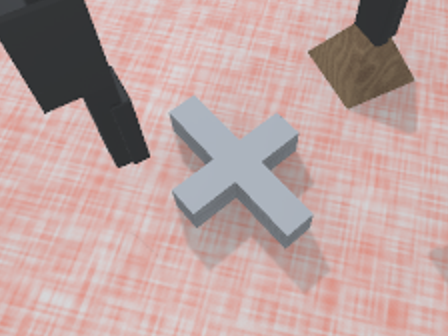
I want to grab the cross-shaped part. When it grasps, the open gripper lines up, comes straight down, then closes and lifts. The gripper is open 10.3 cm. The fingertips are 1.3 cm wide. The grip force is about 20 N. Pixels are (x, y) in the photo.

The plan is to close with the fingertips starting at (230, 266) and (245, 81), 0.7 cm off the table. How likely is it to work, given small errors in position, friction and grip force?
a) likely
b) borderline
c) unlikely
a
